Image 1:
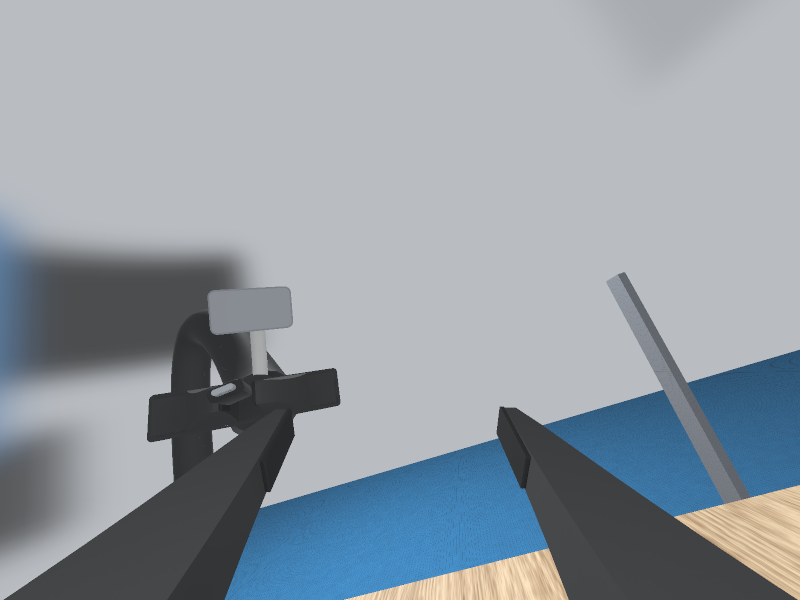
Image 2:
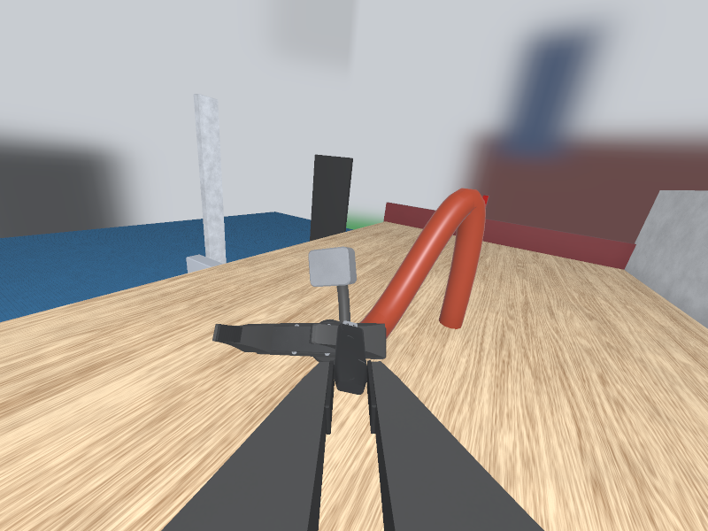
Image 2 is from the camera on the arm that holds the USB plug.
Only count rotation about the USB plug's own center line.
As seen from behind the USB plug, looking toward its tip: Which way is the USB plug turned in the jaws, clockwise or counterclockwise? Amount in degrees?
Clockwise, 16 deg
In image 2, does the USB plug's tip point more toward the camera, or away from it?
Away
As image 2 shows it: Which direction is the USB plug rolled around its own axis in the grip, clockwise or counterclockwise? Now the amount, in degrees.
Clockwise, 16 deg
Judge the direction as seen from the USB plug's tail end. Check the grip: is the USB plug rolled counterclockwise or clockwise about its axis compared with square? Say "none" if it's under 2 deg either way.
Clockwise
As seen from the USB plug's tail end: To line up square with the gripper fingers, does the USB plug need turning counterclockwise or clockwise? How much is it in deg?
Counterclockwise, 16 deg
